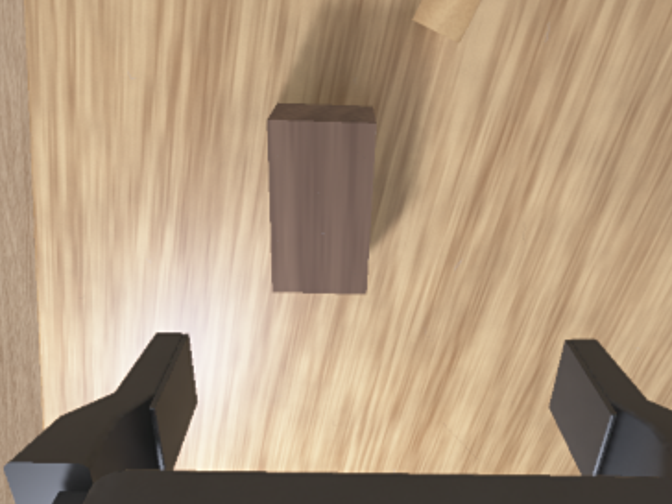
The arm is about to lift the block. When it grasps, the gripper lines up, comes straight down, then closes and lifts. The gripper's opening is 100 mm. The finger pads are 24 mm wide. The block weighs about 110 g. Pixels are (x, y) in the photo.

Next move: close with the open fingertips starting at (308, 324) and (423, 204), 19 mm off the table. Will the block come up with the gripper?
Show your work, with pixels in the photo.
Way in: clear.
The fingers overlap it by 20 mm from their tips.
They meet a corner or a slope.
That's too steep for friction to hold.
Answer: No
